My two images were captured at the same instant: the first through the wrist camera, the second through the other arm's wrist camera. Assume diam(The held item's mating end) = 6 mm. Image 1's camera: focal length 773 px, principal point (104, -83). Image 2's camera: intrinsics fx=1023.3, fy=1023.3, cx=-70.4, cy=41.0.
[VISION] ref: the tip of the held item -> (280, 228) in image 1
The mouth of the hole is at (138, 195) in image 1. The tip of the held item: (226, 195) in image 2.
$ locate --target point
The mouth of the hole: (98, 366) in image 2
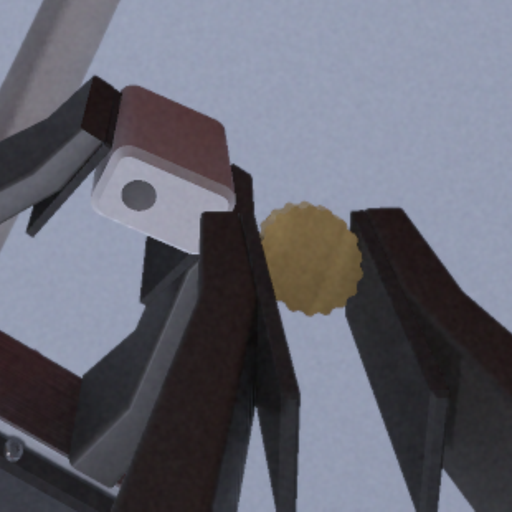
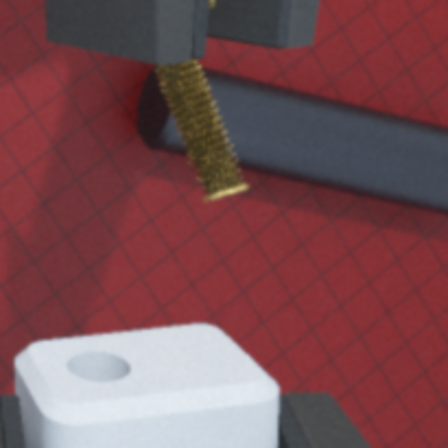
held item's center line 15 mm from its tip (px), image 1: (294, 244)
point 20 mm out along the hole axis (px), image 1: (135, 267)
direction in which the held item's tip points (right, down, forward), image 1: [0.07, 0.24, 0.97]
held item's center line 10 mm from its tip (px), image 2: (196, 118)
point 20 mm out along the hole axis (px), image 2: (98, 188)
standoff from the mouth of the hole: 13.2 mm
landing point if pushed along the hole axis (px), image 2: (224, 296)
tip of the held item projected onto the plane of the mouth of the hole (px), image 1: (269, 184)
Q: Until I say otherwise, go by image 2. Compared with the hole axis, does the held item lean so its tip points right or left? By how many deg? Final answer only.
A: 21° right
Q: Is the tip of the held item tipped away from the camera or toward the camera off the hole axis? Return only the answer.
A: toward
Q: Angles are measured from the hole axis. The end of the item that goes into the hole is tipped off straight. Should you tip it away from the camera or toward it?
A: away
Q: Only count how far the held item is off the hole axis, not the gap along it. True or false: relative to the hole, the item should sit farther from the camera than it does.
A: False
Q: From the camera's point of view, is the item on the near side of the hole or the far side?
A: The far side.
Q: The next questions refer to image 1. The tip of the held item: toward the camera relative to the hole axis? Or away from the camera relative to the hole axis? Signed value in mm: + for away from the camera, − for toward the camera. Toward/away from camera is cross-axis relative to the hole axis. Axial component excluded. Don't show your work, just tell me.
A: -0.9
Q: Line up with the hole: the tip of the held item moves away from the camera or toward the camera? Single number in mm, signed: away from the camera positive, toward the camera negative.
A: 0.9
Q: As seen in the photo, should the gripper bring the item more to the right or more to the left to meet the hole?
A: It should bring it more to the left.
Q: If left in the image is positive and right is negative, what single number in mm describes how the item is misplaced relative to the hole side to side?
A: -25.0 mm
